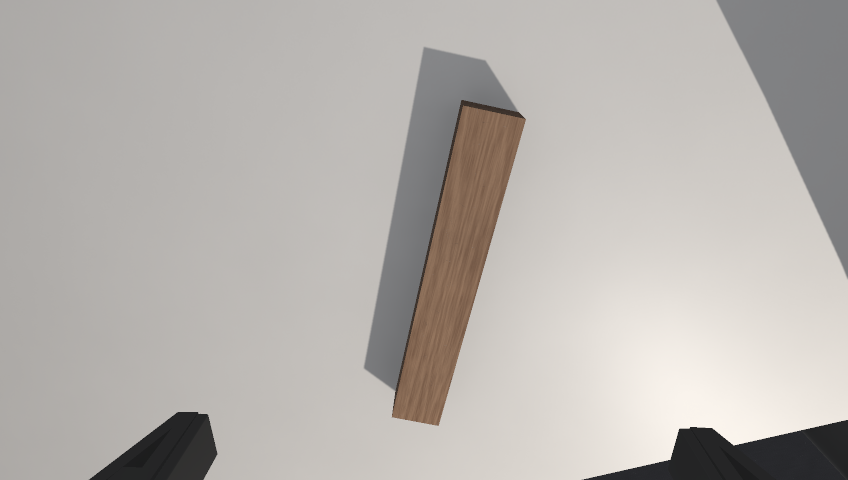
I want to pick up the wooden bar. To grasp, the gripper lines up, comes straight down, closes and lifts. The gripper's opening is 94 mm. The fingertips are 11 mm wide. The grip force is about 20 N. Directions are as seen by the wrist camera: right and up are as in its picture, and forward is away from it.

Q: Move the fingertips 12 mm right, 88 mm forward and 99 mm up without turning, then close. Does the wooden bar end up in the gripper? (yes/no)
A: no
